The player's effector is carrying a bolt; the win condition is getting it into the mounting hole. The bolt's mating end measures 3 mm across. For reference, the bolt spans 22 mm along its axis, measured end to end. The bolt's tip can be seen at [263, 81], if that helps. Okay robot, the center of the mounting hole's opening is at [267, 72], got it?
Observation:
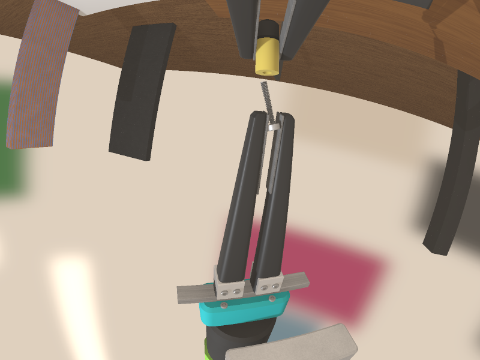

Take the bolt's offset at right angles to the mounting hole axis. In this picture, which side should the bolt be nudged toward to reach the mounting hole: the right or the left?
It should be nudged toward the right.

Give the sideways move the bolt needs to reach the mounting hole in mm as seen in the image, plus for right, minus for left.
+1.5 mm

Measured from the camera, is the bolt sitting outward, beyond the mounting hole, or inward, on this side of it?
Outward

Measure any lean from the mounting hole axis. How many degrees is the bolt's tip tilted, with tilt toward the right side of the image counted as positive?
-13°

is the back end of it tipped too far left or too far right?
right

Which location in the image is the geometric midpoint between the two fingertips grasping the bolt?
[273, 113]

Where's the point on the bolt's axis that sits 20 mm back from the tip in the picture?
[273, 126]

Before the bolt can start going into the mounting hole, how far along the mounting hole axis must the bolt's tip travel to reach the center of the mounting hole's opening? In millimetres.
3.2 mm

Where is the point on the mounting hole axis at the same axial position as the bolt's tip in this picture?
[267, 80]

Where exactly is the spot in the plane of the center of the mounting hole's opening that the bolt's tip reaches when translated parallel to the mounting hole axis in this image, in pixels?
[263, 74]

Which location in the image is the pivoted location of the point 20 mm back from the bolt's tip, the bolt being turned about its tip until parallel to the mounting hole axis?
[262, 127]
